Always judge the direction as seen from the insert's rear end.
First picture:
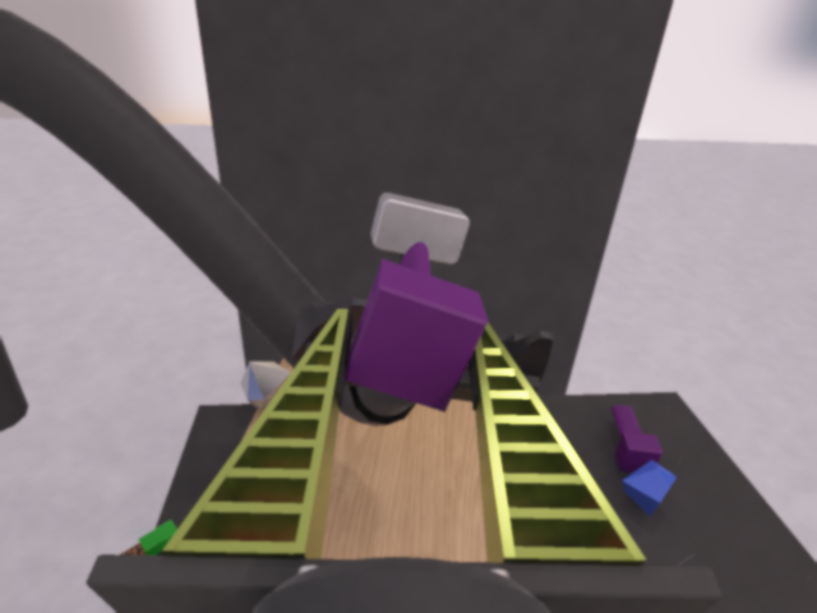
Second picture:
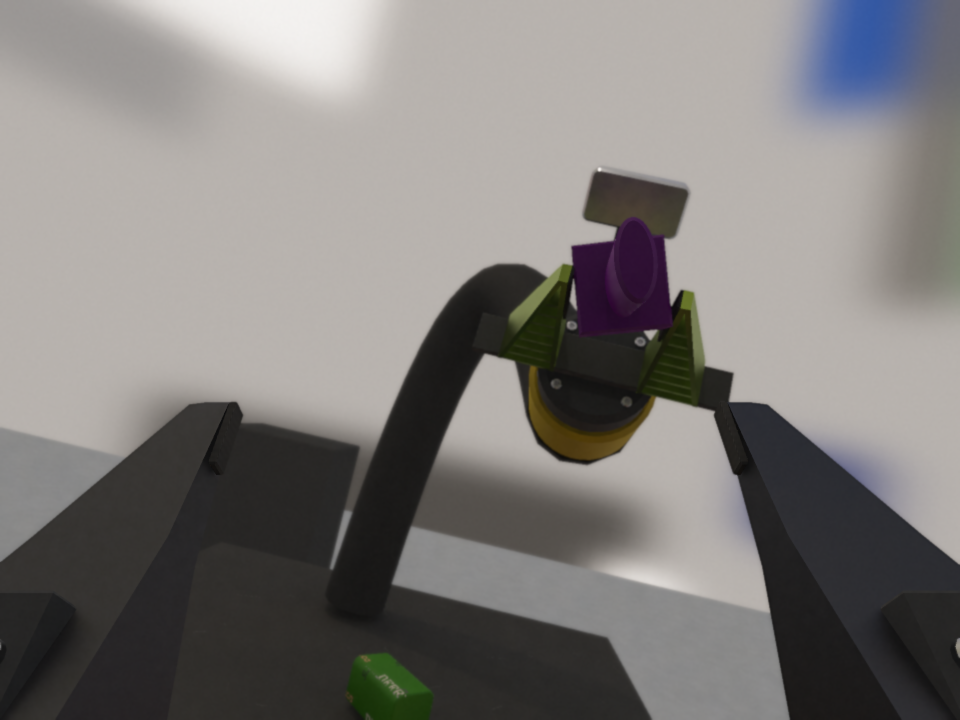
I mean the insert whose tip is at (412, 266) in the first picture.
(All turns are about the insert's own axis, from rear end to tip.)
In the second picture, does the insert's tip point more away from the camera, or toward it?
toward
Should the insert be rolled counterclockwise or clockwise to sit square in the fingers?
counterclockwise
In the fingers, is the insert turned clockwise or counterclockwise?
clockwise
